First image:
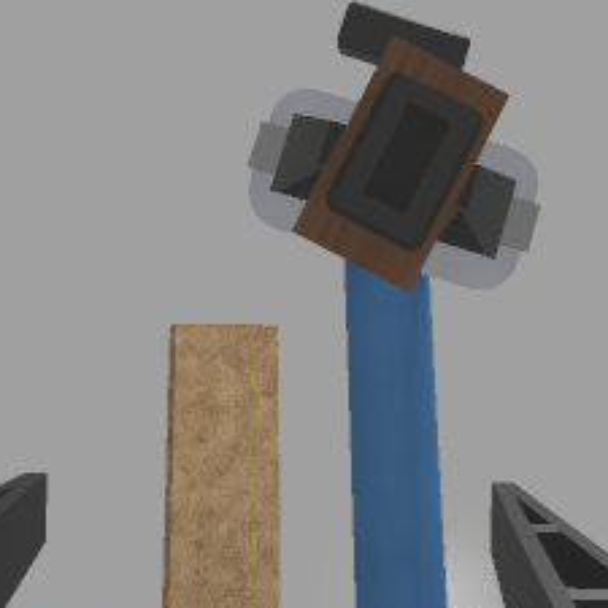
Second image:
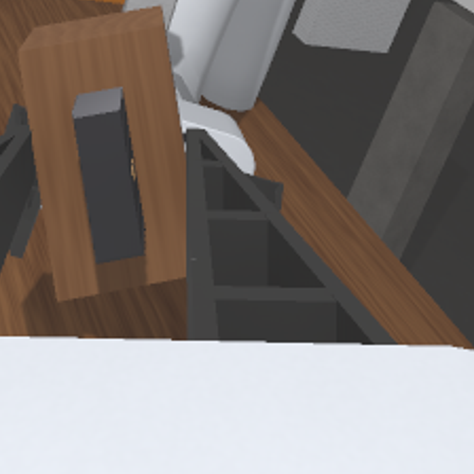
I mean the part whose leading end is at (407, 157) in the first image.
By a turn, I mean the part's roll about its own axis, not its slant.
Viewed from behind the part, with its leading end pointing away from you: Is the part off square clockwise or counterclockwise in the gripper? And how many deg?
10° counterclockwise
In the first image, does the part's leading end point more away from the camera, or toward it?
toward
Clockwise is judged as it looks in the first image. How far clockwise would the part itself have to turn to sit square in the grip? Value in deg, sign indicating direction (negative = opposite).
-10
